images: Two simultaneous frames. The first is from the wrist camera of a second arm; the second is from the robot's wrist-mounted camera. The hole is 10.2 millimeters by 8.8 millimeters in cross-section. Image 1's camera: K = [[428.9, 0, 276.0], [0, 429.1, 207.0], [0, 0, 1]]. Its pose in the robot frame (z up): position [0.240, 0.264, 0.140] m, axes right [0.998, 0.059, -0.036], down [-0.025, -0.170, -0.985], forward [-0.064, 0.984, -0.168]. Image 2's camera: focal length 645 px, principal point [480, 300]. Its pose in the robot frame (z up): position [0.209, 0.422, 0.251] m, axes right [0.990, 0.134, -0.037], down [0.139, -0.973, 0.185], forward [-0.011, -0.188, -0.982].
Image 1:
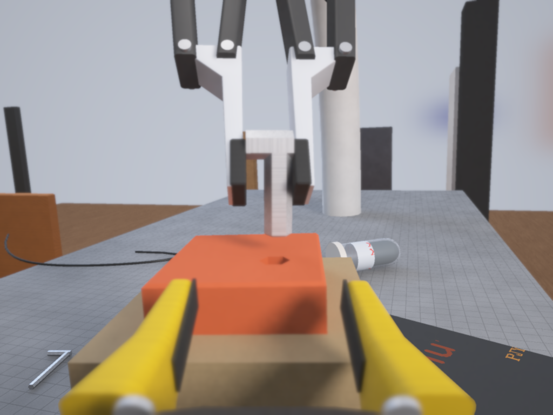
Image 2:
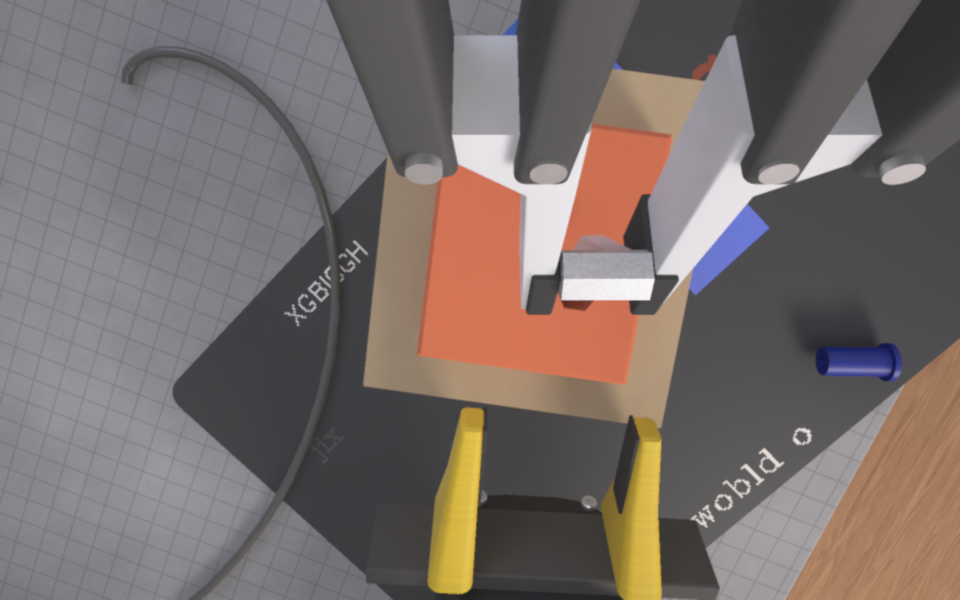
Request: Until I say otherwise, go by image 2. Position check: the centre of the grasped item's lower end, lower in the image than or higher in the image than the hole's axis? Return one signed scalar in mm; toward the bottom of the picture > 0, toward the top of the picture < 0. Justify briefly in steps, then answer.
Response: Leading end at [591, 253], hole at [577, 291]
Gap along the axis ≈ 6.2 mm
Pushed straight in, it lands at [587, 250]
Its miss has a component of 41.1 px toward the top of the picture
Scale that way ≈ 4.21 px/mm
Offset = 41.1 / 4.21 = 9.8 mm
Final answer: -9.8
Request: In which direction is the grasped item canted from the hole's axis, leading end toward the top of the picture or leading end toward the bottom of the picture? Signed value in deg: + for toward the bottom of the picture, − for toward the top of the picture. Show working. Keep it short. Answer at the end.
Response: Leading end at [591, 253]
30 mm back along its center line: [619, 274]
If it were straight, that would be at [613, 272]
The difference has a component of 1.4 px toward the bottom of the picture
At about 5.54 px/mm, that's 1.4 / 5.54 = 0.3 mm
Its tail end leans asin(0.3 / 30) = 1° that way, so its leading end points toward the top of the picture
Final answer: -1
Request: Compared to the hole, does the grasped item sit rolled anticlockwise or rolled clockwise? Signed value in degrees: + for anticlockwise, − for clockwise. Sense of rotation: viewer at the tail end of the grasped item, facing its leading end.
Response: 8
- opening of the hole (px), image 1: [274, 260]
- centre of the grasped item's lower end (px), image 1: [278, 234]
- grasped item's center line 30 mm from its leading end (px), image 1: [278, 146]
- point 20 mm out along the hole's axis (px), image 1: [272, 199]
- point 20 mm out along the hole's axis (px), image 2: [588, 308]
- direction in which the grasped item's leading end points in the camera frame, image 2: [0.00, -0.19, 0.98]
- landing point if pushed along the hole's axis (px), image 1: [278, 252]
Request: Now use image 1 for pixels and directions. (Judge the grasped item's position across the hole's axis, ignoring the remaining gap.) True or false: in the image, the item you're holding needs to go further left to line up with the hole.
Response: True
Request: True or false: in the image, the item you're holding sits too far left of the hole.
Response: False
